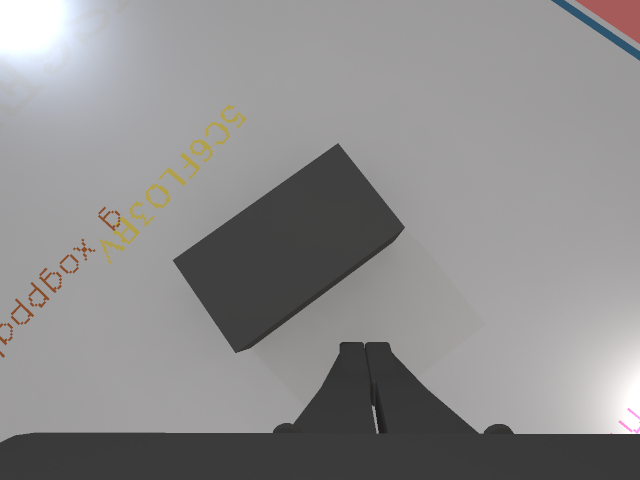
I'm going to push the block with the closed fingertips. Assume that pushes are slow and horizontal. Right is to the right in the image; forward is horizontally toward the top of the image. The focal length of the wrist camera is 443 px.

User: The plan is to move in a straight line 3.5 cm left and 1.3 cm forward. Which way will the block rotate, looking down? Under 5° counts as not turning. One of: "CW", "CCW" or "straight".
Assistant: CW

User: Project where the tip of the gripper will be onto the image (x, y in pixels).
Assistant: (244, 307)

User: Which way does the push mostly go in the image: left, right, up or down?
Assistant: left

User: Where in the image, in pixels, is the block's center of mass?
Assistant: (292, 250)

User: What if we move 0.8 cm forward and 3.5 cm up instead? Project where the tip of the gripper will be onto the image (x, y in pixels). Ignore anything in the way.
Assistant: (376, 328)
